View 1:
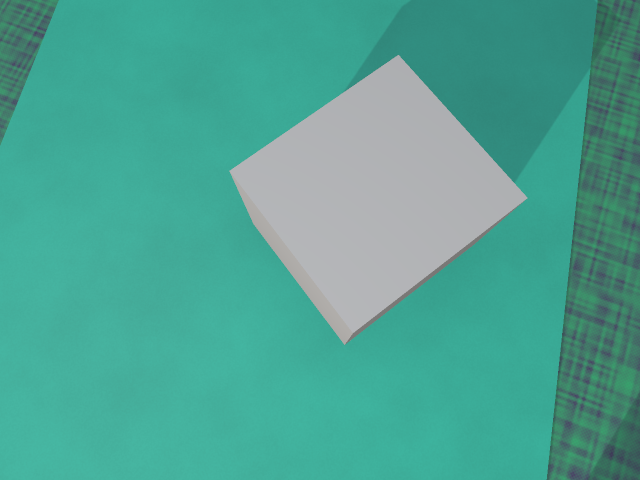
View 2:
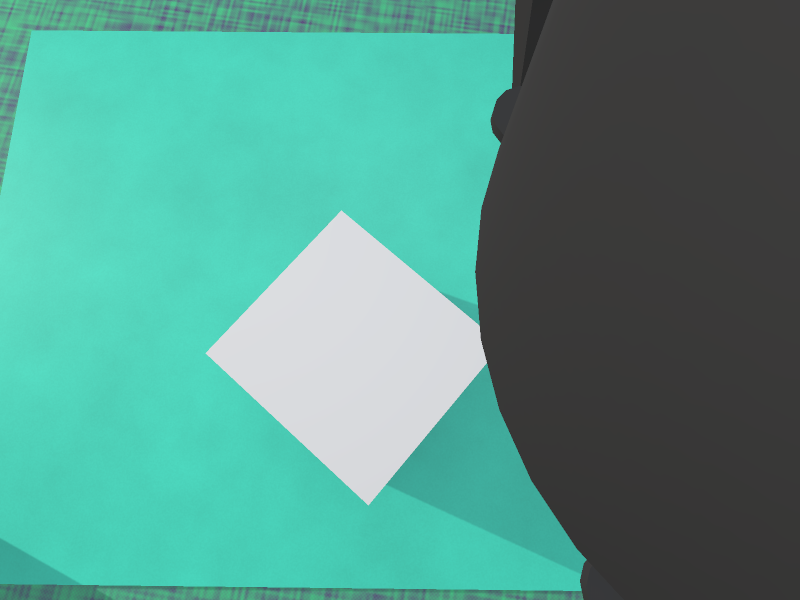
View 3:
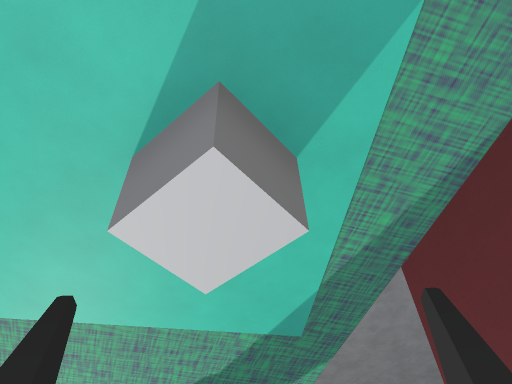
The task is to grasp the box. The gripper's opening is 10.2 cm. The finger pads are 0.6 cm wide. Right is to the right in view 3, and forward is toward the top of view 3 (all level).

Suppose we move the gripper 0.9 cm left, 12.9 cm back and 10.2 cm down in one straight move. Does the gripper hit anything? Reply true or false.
false

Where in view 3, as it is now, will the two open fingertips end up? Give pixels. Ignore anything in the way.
[158, 294] and [313, 291]

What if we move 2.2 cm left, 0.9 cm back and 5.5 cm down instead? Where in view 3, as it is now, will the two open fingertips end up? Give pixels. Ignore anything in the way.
[67, 202] and [320, 197]
